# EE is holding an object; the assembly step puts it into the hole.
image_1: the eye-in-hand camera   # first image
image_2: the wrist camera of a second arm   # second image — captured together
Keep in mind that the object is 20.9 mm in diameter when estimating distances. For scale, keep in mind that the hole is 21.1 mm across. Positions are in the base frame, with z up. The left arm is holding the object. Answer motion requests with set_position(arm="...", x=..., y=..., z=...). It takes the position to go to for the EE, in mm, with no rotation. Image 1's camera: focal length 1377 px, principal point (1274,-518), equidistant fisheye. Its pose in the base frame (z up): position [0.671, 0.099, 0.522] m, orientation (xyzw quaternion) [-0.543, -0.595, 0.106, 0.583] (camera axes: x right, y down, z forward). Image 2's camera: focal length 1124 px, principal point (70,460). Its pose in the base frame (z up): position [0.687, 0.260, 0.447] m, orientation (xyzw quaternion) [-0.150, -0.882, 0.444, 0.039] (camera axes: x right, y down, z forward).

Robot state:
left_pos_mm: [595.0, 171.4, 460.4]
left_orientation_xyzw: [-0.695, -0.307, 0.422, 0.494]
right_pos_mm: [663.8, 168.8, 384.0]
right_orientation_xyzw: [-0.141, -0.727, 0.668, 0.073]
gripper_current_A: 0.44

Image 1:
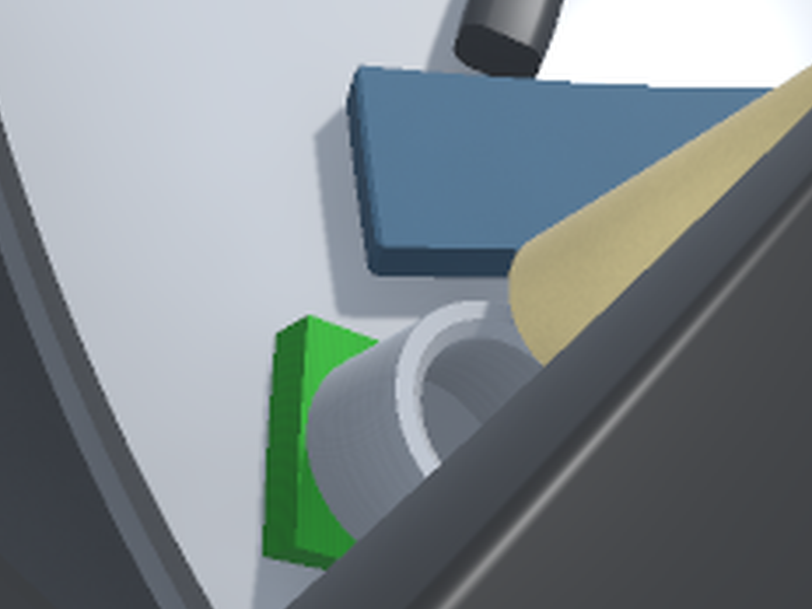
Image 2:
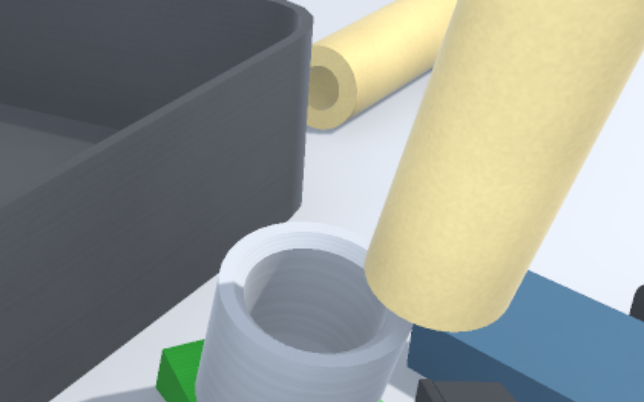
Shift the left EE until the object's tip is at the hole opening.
set_position(arm="left", x=609.5, y=163.4, z=457.4)
